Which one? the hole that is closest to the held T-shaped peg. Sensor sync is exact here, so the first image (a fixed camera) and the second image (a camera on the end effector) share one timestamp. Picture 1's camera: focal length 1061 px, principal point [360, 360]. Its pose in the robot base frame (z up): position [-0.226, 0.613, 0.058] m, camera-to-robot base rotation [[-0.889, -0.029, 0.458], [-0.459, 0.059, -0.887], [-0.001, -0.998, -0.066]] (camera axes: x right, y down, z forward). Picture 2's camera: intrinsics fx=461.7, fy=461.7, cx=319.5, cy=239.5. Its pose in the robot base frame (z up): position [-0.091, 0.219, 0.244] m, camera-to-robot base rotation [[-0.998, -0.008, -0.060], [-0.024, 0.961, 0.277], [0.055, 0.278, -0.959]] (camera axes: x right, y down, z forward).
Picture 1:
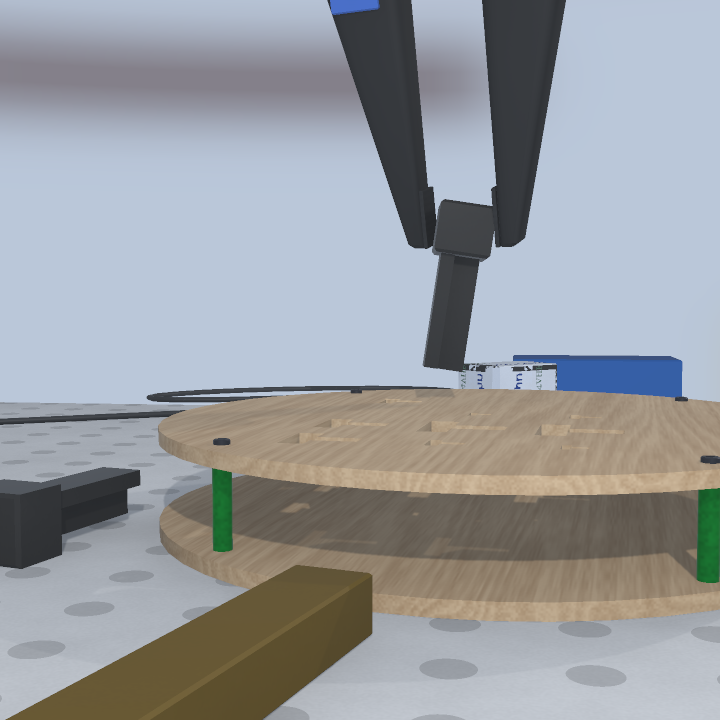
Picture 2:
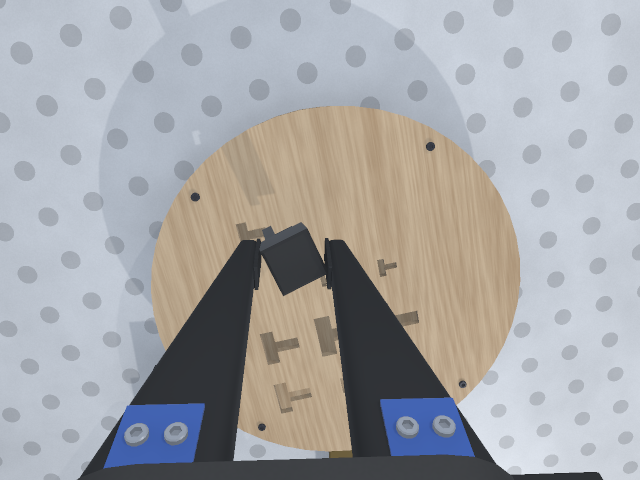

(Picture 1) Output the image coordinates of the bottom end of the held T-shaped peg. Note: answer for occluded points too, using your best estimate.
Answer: [442, 369]

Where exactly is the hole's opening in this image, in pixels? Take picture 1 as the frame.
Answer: [400, 401]

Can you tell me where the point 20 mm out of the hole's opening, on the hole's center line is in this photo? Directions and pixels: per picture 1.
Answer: [400, 343]

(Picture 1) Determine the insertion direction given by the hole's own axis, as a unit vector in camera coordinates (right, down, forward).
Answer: [0.00, 1.00, 0.07]

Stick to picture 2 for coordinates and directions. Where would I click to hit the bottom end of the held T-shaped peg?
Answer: [280, 236]

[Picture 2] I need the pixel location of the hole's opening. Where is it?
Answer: [252, 234]

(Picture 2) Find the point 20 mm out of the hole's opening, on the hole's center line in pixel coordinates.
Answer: [248, 246]

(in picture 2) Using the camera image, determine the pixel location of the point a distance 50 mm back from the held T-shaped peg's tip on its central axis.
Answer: [293, 259]

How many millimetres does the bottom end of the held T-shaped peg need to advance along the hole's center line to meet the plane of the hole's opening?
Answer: 11 mm

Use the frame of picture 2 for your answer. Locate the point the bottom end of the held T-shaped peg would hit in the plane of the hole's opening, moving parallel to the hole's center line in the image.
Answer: [281, 229]

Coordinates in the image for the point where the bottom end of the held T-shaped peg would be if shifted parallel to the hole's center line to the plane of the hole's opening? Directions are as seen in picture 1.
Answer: [442, 402]

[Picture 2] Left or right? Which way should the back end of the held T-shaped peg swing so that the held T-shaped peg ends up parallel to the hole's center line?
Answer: left

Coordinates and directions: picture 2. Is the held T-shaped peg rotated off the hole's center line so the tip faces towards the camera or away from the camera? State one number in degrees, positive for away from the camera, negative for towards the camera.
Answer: +7

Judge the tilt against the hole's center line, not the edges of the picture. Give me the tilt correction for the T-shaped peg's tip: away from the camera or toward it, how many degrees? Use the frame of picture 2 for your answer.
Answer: Toward the camera, 7°

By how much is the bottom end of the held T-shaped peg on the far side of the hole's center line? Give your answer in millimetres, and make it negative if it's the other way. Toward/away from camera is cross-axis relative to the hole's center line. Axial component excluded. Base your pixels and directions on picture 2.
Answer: -6

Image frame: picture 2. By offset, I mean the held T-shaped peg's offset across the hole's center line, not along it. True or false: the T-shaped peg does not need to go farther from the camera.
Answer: False

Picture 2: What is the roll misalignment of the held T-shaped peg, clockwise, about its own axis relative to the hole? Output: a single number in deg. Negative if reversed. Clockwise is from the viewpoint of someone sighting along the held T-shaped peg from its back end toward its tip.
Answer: -13

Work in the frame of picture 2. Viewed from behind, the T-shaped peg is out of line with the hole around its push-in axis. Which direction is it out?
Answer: Counterclockwise

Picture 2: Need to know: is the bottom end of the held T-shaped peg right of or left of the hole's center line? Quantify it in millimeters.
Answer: right, 14 mm

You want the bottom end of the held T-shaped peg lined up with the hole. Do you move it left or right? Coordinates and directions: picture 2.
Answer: left

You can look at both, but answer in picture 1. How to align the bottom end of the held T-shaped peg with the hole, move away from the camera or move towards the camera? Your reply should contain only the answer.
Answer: away

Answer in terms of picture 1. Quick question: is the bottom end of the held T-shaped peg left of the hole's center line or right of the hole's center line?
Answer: right

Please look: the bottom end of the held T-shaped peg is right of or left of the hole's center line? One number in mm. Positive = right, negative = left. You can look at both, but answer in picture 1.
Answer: +14
